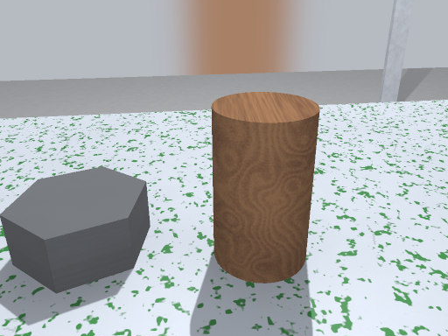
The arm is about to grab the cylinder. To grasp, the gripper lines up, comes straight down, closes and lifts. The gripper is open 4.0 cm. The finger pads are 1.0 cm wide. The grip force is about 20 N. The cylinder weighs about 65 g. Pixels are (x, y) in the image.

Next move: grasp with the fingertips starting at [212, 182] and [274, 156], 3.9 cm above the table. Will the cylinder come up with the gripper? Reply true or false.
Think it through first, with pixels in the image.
Way in: a finger hits the cylinder at [213, 110].
Answer: false
